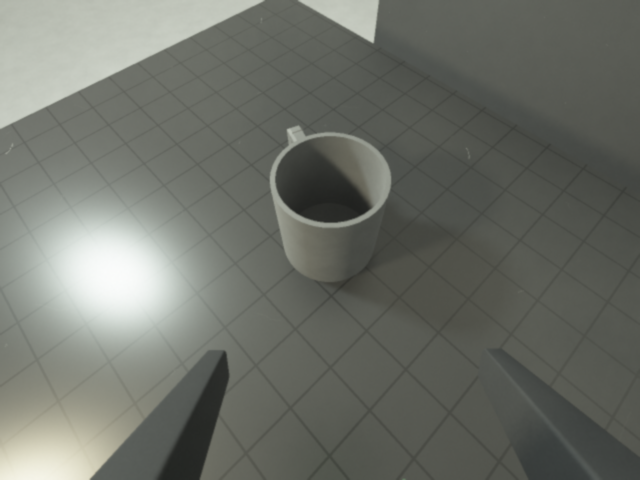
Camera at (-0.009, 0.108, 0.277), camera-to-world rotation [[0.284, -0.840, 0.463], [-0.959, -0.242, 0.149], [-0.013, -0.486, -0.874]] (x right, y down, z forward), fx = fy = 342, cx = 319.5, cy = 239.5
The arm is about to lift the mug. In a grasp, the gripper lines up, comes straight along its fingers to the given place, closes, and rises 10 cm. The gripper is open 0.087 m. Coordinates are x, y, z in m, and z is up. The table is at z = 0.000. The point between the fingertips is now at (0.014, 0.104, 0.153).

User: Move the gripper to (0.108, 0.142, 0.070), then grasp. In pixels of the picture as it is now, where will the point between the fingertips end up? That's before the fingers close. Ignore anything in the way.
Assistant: (324, 232)

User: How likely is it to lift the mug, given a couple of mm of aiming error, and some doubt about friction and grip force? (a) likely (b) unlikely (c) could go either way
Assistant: b

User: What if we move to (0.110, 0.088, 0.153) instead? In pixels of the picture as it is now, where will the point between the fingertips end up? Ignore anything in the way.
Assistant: (436, 166)

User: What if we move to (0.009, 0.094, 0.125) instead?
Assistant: (371, 393)

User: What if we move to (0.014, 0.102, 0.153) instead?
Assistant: (359, 364)

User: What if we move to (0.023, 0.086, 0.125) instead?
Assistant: (395, 364)

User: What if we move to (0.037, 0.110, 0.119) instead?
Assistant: (349, 321)
